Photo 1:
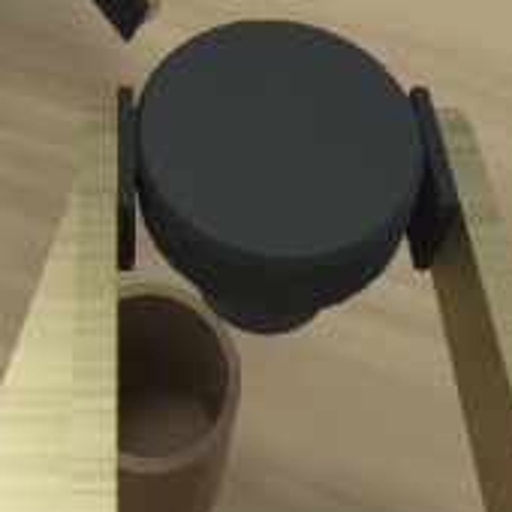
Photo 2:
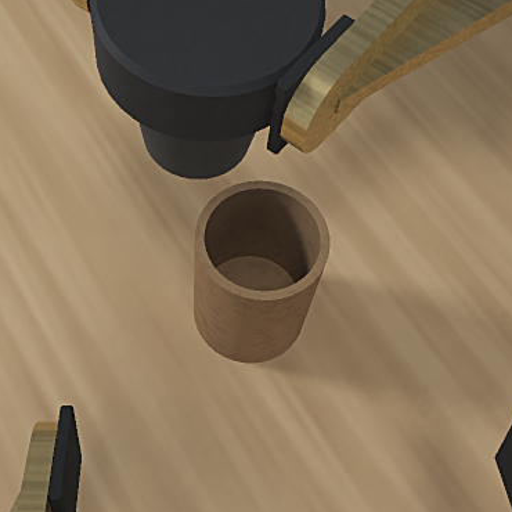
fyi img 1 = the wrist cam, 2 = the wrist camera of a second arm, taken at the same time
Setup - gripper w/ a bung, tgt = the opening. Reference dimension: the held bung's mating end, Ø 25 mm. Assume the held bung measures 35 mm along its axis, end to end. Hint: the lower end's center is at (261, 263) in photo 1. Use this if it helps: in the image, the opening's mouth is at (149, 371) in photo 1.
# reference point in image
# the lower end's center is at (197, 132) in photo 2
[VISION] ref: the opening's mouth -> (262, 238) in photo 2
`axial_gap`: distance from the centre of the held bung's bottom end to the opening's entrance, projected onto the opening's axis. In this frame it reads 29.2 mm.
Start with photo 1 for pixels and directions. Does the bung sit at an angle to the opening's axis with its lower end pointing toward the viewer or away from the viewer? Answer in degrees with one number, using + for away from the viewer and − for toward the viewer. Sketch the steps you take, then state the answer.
If it were straight, the bung would be seen about 27° from end-on
It's seen about 26° from end-on
Its back end leans 27 - 26 = 1° toward the viewer, so its lower end points away from the viewer
Final answer: 1
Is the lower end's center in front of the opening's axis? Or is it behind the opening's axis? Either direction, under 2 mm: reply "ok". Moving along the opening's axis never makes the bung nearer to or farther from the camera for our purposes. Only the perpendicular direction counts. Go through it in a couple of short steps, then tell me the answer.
Photo 1: lower end at (261, 263), opening at (149, 371)
Photo 2: lower end at (197, 132), opening at (262, 238)
Let g be the gap along the axis, d the offset away from photo 1's camera, and s the offset to the right in photo 1
s ≈ 14.7 mm
In photo 1 it looks 15.1 mm out along the axis: 0.36 g + 0.93 d - 0.11 s = 15.1
In photo 2 it looks 17.3 mm out along the axis: 0.48 g - 0.69 d + 0.55 s = 17.3
Solving: g = 28.9 mm, d = 6.8 mm
Final answer: Behind
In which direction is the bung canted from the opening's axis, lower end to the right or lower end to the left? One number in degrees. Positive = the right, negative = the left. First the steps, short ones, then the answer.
Lower end at (261, 263)
30 mm back along its center line: (273, 151)
If it were straight, that would be at (285, 151)
The difference has a component of 11.5 px to the left
At about 8.16 px/mm, that's 11.5 / 8.16 = 1.4 mm
Its back end leans asin(1.4 / 30) = 3° that way, so its lower end points to the right
Final answer: 3
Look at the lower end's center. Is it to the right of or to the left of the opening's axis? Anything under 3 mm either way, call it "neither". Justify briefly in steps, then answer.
Lower end at (261, 263), opening at (149, 371)
Gap along the axis ≈ 29.2 mm
Pushed straight in, it lands at (244, 346)
Its miss has a component of 90.9 px to the right
Scale that way ≈ 6.17 px/mm
Offset = 90.9 / 6.17 = 14.7 mm
Final answer: Right
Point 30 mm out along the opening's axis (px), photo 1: (154, 287)
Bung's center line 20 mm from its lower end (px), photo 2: (202, 64)
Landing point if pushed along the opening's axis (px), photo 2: (195, 210)
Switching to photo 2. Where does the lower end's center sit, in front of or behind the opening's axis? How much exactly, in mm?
5.4 mm behind
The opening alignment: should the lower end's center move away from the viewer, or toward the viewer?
Toward
